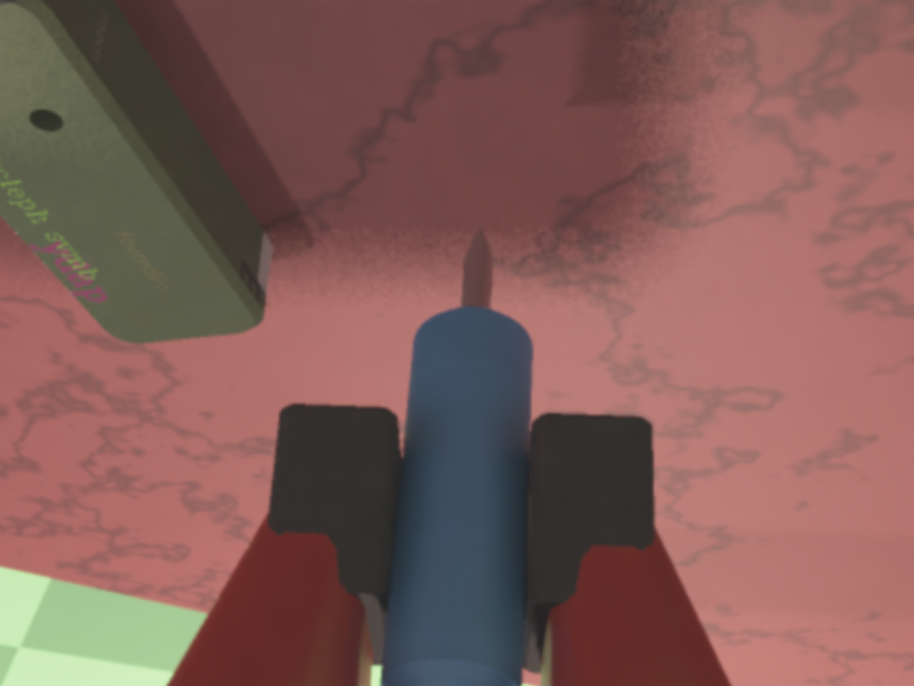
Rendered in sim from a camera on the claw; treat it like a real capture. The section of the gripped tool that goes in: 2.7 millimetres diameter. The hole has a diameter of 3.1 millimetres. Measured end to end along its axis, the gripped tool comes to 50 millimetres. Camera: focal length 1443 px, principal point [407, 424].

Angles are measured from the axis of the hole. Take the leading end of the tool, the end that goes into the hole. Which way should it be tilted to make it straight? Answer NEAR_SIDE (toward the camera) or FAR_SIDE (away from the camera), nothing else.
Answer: NEAR_SIDE
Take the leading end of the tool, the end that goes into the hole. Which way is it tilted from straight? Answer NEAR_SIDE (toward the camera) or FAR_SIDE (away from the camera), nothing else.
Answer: FAR_SIDE
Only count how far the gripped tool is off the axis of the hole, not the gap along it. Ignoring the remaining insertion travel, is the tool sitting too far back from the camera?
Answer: Yes.
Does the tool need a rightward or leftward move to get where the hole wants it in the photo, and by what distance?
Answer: Leftward, 41 mm
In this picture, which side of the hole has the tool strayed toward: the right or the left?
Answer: It has strayed toward the right.
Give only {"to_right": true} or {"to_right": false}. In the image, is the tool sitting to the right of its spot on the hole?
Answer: {"to_right": true}
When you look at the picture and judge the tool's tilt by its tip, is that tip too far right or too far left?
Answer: The tip is too far right.
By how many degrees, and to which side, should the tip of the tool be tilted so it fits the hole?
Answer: 3° to the left
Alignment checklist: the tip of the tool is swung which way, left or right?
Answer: right
